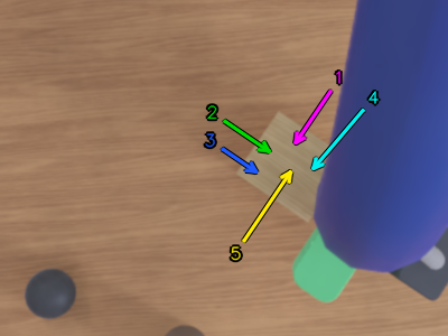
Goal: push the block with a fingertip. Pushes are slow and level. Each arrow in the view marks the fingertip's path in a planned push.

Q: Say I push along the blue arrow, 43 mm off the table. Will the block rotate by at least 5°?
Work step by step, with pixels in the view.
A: The push goes from (222, 149) to (256, 171).
In the view, it goes mostly right.
The center of mass is at (293, 167).
The push's line passes below the center of mass.
Pushing right, below the center of mass, turns it counterclockwise.
Answer: Yes.
